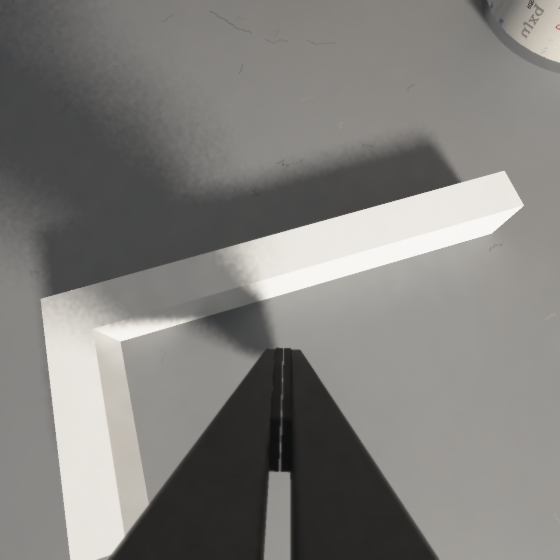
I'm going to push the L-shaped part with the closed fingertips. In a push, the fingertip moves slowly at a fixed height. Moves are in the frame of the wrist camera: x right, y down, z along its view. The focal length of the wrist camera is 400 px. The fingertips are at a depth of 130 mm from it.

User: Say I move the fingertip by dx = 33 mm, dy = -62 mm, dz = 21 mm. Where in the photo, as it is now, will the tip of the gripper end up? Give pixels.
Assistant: (369, 191)

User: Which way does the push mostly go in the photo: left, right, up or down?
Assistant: up

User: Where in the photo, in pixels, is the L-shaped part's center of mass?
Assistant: (243, 305)

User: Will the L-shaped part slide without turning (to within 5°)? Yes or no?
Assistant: No

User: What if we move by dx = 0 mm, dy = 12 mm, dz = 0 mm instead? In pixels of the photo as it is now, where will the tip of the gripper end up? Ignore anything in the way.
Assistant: (282, 404)

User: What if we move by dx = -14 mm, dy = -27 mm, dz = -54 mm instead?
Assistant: (212, 291)

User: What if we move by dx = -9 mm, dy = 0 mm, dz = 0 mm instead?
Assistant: (255, 367)

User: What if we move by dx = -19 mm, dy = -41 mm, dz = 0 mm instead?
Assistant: (225, 242)

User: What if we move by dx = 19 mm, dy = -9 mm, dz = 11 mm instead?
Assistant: (335, 334)

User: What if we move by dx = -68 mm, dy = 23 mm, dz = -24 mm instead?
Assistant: (26, 473)

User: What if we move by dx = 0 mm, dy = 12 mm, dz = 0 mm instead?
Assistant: (282, 405)
